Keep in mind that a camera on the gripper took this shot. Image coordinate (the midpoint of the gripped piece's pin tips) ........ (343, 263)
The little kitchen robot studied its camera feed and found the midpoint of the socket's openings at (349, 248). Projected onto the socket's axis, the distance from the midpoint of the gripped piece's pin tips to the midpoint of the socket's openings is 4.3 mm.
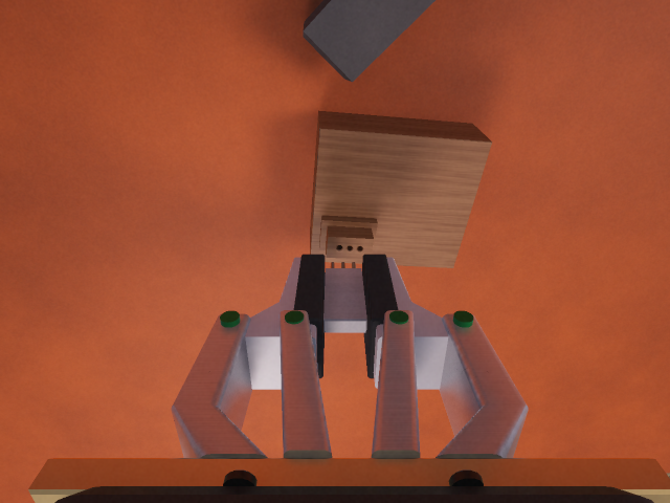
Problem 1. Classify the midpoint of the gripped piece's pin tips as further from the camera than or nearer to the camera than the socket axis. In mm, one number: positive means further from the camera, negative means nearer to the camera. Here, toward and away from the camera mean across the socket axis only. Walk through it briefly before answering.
Leading end at (343, 263), socket at (349, 248)
Gap along the axis ≈ 4.3 mm
Pushed straight in, it lands at (342, 256)
Its miss has a component of 7.0 px further from the camera
Scale that way ≈ 2.42 px/mm
Offset = 7.0 / 2.42 = 2.9 mm
Final answer: 2.9

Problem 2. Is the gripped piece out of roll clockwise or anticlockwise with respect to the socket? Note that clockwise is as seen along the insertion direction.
anticlockwise

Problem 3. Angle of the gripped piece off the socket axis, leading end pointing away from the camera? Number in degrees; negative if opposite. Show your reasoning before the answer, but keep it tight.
Leading end at (343, 263)
30 mm back along its center line: (345, 319)
If it were straight, that would be at (350, 327)
The difference has a component of 7.7 px nearer to the camera
At about 2.68 px/mm, that's 7.7 / 2.68 = 2.9 mm
Its rear end leans asin(2.9 / 30) = 6° that way, so its leading end points further from the camera
Final answer: 6

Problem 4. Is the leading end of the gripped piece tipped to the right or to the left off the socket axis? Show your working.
Leading end at (343, 263)
30 mm back along its center line: (345, 319)
If it were straight, that would be at (350, 327)
The difference has a component of 4.3 px to the left
At about 3.66 px/mm, that's 4.3 / 3.66 = 1.2 mm
Its rear end leans asin(1.2 / 30) = 2° that way, so its leading end points to the right
Final answer: right

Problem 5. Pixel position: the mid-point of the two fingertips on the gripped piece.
(343, 280)

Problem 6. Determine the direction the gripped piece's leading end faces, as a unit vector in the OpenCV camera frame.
[0.00, -0.48, 0.88]
